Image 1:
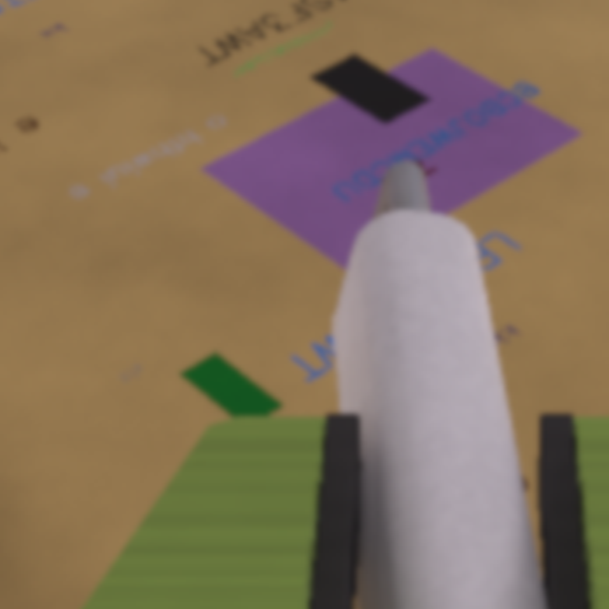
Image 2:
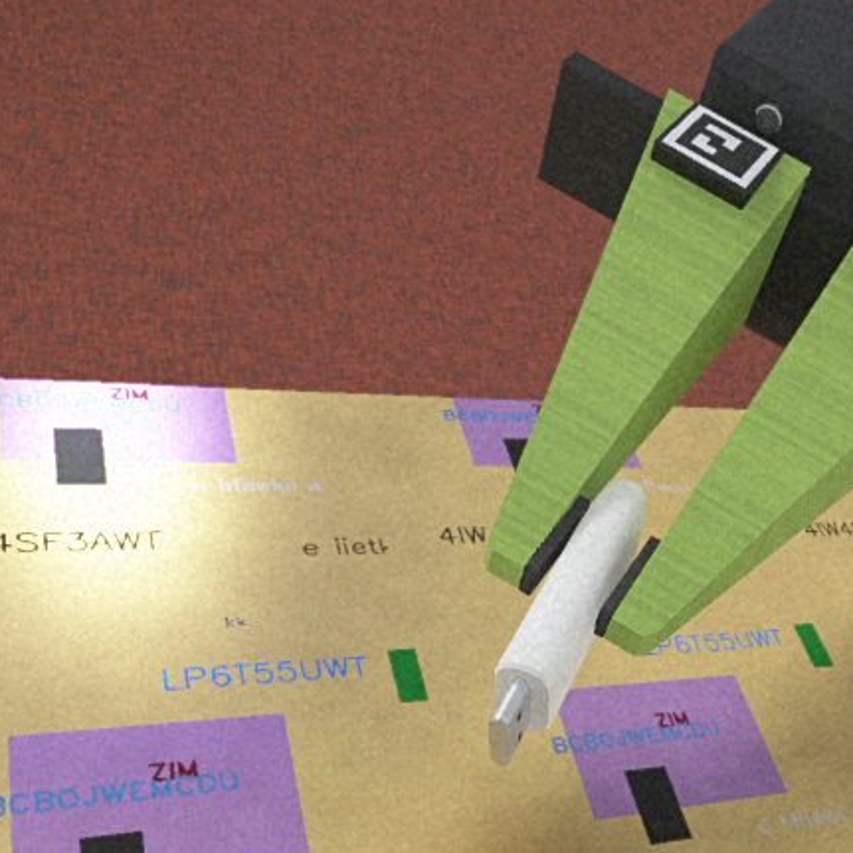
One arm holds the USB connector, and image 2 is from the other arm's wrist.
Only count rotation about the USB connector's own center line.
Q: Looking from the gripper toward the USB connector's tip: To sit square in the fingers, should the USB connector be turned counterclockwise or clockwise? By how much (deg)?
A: Counterclockwise, 14°
